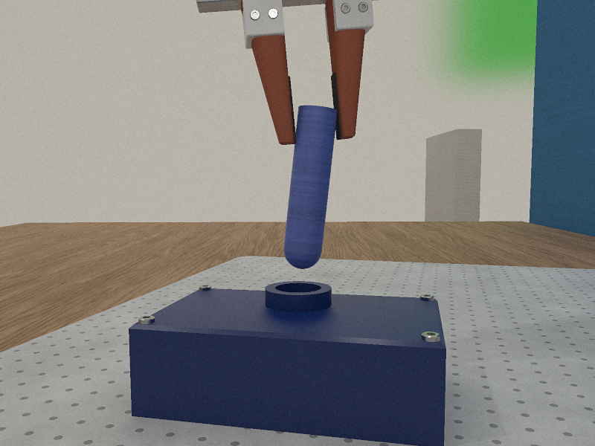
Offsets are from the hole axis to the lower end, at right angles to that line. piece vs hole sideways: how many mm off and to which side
1 mm, right
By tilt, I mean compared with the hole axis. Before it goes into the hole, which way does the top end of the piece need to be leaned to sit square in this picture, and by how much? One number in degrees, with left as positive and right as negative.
6°
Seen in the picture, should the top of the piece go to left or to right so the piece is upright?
left
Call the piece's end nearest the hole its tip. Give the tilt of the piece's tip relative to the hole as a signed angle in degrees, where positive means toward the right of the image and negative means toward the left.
-6°
